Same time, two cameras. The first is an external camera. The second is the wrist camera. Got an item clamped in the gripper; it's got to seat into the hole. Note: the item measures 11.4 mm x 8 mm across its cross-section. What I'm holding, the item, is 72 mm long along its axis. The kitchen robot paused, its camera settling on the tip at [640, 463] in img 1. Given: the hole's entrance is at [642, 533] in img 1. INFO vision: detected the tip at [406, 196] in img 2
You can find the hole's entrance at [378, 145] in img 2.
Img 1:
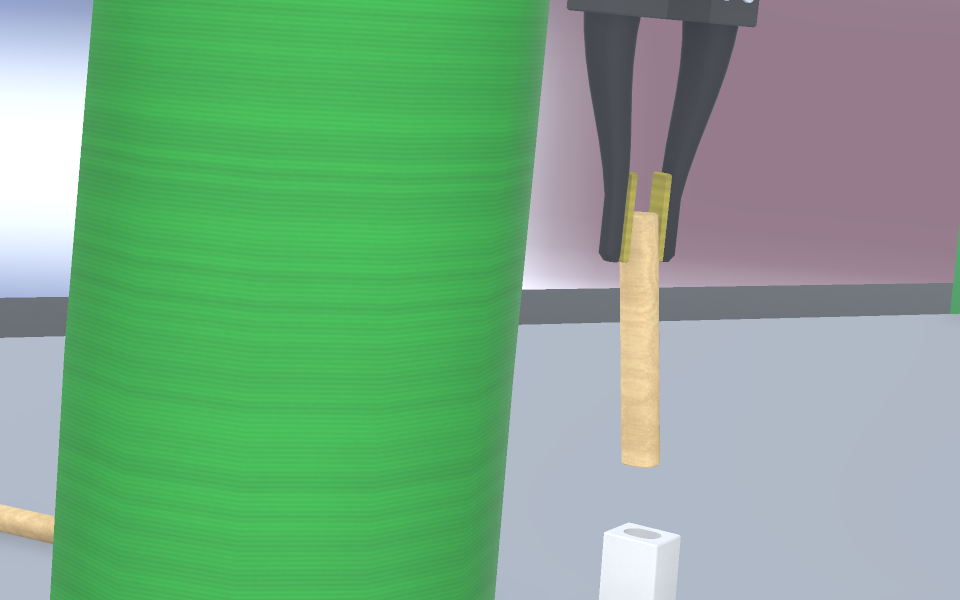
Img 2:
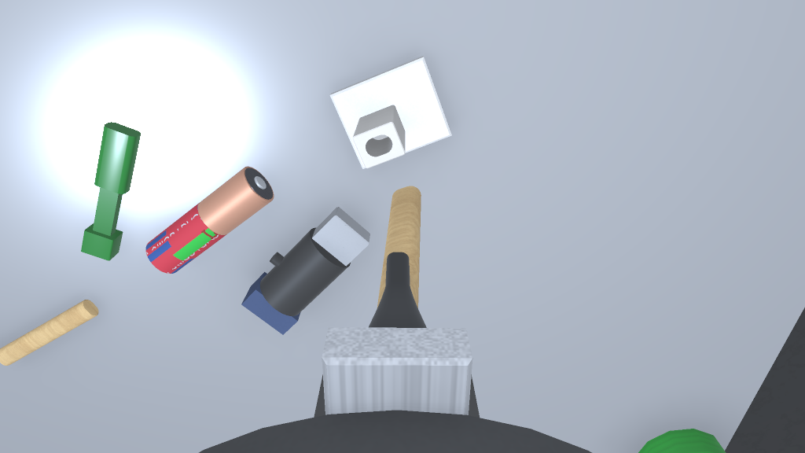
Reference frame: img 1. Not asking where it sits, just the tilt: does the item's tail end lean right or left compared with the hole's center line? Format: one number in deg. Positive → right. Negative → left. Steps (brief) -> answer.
Tip at [640, 463]
50 mm back along its center line: [639, 291]
If it were straight, that would be at [654, 290]
The difference has a component of 14.9 px left
At about 3.58 px/mm, that's 14.9 / 3.58 = 4.2 mm
Its tail end leans asin(4.2 / 50) = 5° that way, so its tip points right
=> -5

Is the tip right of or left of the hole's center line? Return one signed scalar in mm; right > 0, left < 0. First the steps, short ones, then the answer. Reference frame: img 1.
Tip at [640, 463], hole at [642, 533]
Gap along the axis ≈ 25.4 mm
Pushed straight in, it lands at [633, 549]
Its miss has a component of 7.4 px left
Scale that way ≈ 3.45 px/mm
Offset = 7.4 / 3.45 = 2.1 mm
=> -2.1

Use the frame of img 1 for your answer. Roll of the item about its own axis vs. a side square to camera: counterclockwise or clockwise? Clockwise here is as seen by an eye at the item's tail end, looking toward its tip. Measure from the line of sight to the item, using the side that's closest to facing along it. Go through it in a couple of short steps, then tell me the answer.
Across its tip, its midline runs from [625, 461] to [656, 466]
Square to the camera, that would run from [622, 463] to [658, 463]
So it's rolled about 30° clockwise
=> Clockwise

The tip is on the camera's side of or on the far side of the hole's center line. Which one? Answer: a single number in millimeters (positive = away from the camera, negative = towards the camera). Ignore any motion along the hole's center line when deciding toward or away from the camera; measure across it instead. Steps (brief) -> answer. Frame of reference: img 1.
Img 1: tip at [640, 463], hole at [642, 533]
Img 2: tip at [406, 196], hole at [378, 145]
Let g be the gap along the axis, d the offset away from img 1's camera, and s the offset to the right in img 1
s ≈ -2.1 mm
In img 1 it looks 19.6 mm out along the axis: 0.96 g + 0.28 d = 19.6
In img 2 it looks 13.8 mm across the axis (right is positive): -0.87 d + 0.49 s = 13.8
Solving: g = 25.4 mm, d = -17.0 mm
=> -17.0

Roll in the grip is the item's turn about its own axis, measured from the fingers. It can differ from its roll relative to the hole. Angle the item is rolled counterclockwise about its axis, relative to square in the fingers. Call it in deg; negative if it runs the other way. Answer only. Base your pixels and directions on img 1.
22

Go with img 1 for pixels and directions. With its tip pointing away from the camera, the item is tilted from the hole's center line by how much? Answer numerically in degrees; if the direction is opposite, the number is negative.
1
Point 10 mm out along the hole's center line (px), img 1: [645, 500]
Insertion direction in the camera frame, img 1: [-0.06, 0.98, 0.17]
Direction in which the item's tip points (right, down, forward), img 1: [0.02, 0.98, 0.18]
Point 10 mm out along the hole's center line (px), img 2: [377, 152]
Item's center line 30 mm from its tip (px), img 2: [403, 235]
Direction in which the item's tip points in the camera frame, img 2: [0.04, -0.49, 0.87]
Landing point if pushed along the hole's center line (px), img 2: [406, 174]
